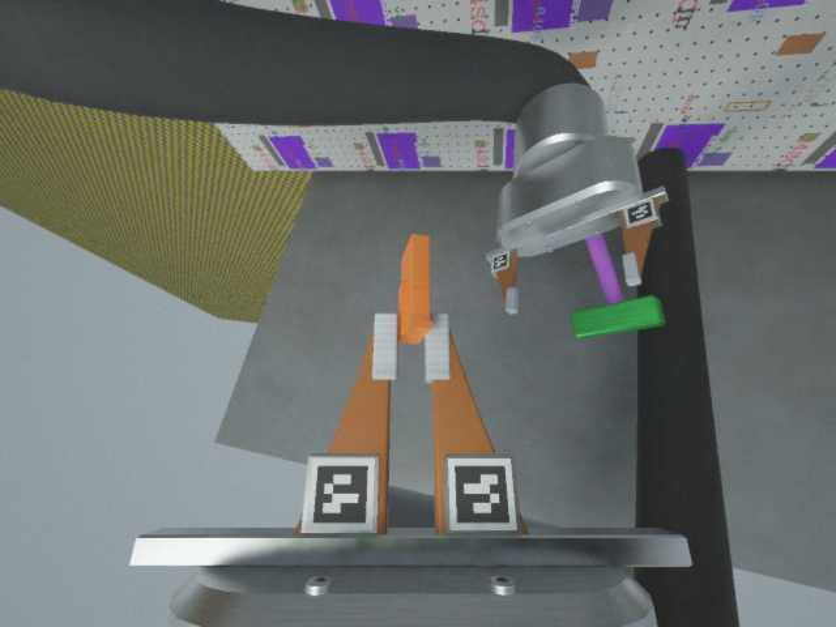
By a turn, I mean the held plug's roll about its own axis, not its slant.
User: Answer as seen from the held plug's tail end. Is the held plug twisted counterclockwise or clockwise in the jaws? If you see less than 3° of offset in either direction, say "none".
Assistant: clockwise
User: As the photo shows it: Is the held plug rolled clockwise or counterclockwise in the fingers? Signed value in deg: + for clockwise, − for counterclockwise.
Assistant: +13
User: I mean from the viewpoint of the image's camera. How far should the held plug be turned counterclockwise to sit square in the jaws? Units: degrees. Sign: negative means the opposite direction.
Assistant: +13
